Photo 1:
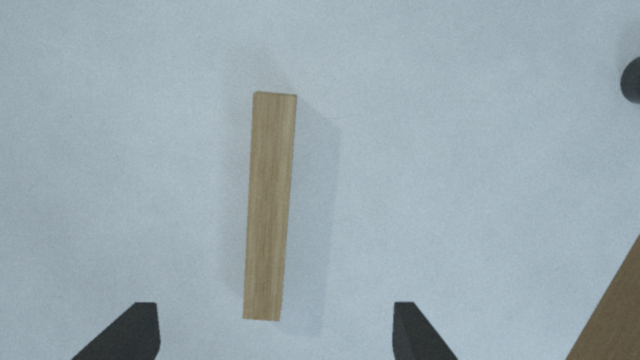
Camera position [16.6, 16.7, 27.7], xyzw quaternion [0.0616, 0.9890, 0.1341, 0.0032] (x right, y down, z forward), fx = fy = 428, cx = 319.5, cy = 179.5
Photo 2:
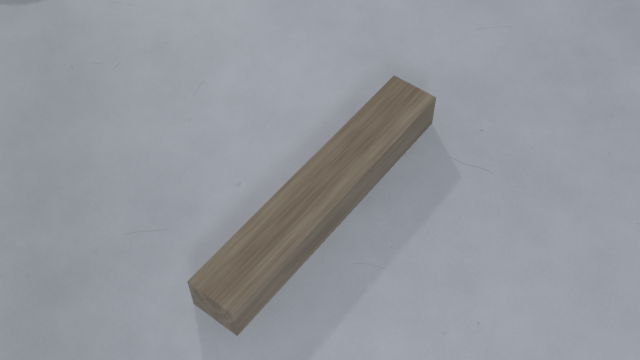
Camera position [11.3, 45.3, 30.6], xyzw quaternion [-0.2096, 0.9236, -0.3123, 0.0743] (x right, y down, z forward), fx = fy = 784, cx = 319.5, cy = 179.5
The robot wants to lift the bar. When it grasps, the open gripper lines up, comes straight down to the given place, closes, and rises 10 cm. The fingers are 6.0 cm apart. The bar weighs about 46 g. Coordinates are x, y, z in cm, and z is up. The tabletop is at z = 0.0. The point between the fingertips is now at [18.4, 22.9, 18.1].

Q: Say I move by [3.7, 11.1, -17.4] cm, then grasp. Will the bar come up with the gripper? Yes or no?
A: No
